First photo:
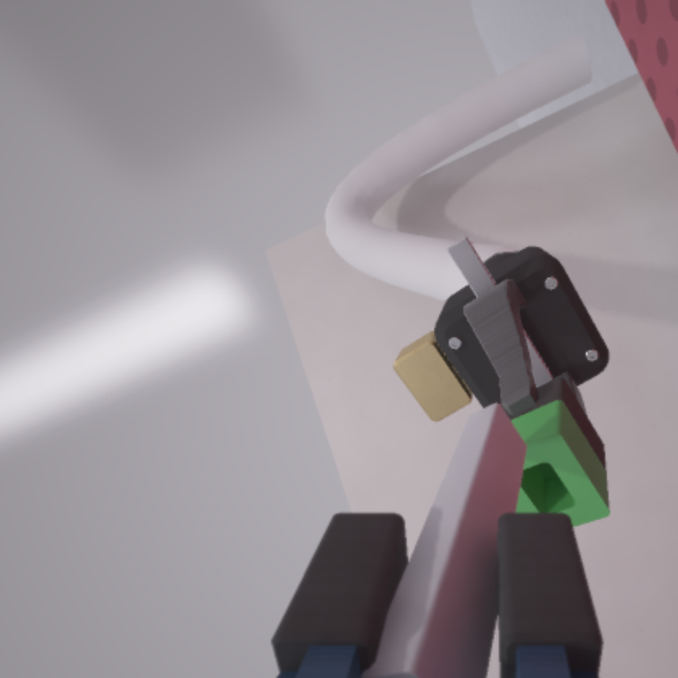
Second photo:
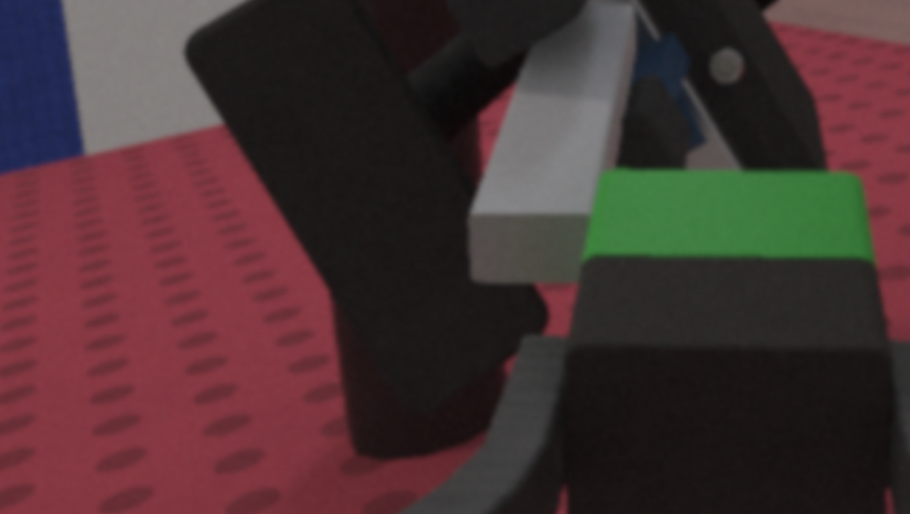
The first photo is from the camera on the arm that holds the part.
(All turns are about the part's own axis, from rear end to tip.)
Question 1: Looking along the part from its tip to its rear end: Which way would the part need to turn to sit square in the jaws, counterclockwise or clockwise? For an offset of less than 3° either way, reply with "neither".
counterclockwise

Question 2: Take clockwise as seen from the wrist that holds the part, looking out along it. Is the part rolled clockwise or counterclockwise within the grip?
counterclockwise

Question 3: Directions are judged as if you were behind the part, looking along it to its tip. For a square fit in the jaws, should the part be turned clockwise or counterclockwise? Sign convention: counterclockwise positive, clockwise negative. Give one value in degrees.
-32
